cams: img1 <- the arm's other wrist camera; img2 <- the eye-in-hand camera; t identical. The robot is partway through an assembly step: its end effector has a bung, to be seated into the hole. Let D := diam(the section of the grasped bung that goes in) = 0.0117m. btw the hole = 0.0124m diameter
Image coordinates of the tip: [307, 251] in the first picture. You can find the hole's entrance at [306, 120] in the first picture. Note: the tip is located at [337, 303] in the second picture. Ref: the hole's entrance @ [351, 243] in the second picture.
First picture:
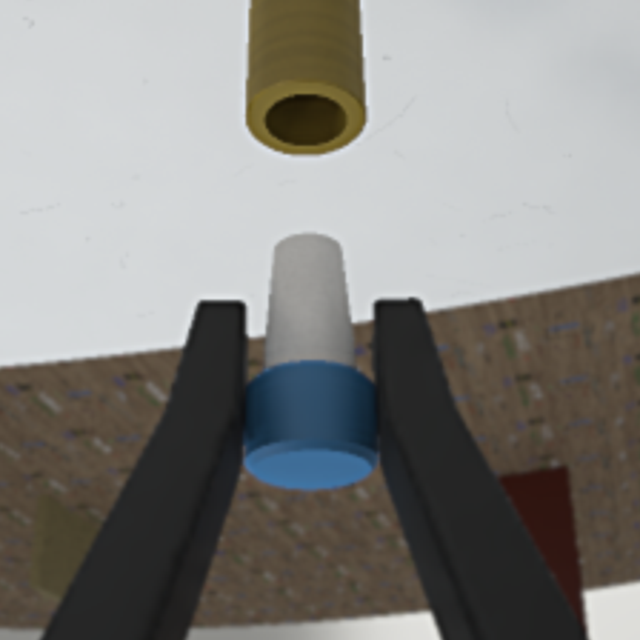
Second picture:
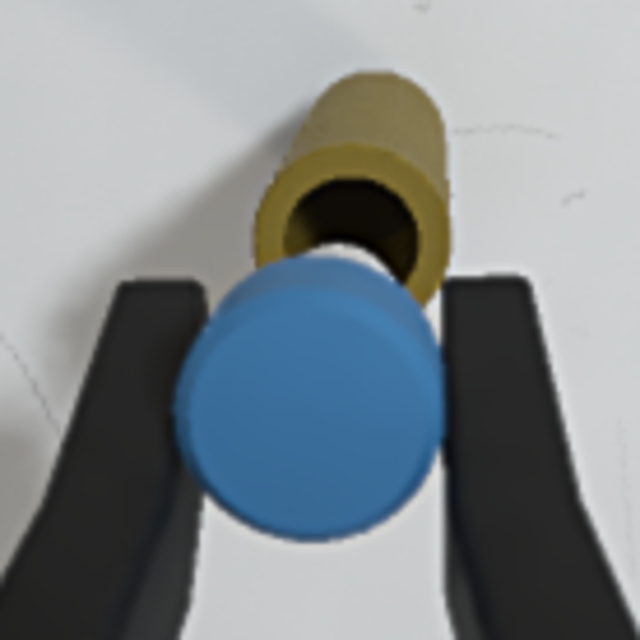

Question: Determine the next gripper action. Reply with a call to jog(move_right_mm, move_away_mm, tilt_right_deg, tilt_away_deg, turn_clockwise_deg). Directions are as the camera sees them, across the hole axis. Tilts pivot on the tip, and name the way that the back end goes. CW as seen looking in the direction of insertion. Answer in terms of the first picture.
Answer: jog(-0.1, 0.1, 0, -1, 0)

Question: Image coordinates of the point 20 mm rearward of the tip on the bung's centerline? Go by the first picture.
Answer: [310, 385]

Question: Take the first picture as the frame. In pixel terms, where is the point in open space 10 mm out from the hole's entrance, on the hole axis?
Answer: [306, 175]

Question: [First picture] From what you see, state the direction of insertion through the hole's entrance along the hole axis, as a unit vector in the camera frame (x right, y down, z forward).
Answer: [-0.01, -0.74, 0.68]

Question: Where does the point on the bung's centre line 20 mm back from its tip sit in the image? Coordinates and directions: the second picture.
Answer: [320, 371]

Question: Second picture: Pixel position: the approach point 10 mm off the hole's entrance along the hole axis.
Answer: [346, 266]

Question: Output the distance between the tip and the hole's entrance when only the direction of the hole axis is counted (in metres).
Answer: 0.023

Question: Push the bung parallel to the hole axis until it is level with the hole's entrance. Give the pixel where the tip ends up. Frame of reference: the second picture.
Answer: [351, 243]

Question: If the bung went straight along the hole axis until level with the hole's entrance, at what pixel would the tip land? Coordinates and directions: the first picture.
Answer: [306, 120]

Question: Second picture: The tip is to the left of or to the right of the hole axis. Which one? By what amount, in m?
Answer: 0.000 m

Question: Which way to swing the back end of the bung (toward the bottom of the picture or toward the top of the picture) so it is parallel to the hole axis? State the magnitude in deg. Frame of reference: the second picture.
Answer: 1° down
